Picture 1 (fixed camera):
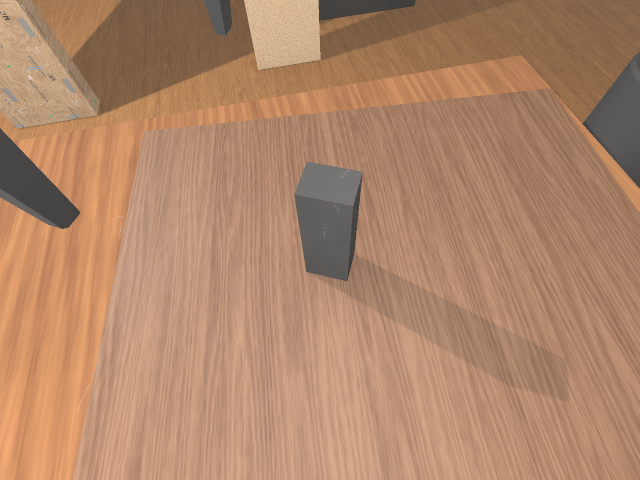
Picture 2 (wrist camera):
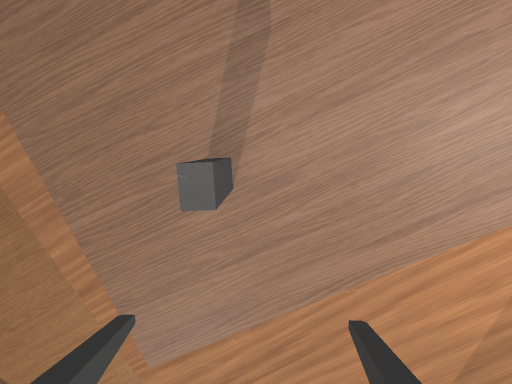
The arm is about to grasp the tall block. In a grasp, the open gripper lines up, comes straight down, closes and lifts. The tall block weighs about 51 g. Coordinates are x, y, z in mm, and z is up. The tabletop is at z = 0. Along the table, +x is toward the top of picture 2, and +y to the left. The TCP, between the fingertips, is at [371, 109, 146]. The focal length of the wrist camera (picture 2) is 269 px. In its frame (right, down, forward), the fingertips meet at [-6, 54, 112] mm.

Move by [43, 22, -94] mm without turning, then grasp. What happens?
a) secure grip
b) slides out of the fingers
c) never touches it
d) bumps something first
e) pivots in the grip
a

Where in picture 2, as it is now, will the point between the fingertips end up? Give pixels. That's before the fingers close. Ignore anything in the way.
[221, 186]

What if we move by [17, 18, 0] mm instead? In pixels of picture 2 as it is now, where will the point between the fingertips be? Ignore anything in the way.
[196, 282]

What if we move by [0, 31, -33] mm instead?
[189, 281]

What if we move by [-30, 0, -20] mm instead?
[243, 350]

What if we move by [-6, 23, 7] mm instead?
[182, 344]

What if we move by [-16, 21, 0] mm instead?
[191, 354]
